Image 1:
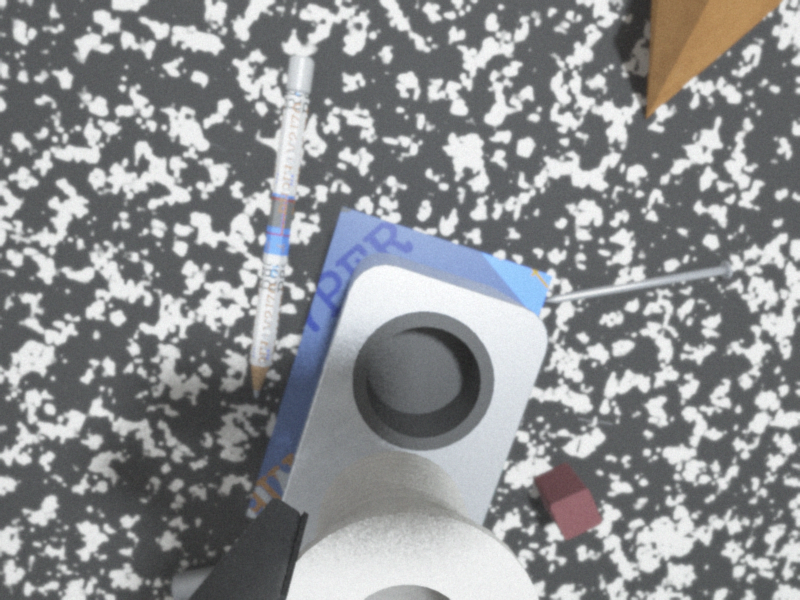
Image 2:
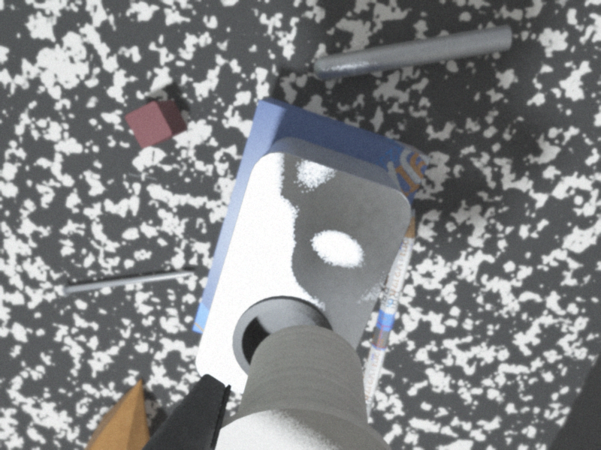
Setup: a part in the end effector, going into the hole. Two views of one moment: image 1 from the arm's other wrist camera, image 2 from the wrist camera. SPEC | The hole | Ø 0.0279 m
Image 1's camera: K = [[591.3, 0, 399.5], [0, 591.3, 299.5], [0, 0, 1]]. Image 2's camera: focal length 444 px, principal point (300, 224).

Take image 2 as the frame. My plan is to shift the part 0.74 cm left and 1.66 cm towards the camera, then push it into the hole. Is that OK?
Not yet. That move goes the wrong way. Move the part 0.74 cm left and 1.66 cm away from the camera. Then guide it straight in.
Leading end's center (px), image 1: (392, 522)
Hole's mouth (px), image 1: (423, 383)
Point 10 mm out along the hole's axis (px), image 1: (428, 395)
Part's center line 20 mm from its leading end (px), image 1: (399, 587)
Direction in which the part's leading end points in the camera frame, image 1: [-0.06, -0.12, 0.99]
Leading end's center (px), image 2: (306, 373)
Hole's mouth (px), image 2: (283, 346)
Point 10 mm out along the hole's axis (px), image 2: (280, 364)
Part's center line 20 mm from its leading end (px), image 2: (301, 437)
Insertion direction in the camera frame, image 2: [0.06, -0.29, 0.95]
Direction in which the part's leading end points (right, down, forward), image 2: [0.06, -0.32, 0.95]
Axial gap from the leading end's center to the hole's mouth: 3.63 cm
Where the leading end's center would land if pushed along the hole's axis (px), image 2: (311, 304)
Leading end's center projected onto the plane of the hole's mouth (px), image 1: (386, 445)
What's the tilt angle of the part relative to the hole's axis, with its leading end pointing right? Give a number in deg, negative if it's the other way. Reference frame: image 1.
-1
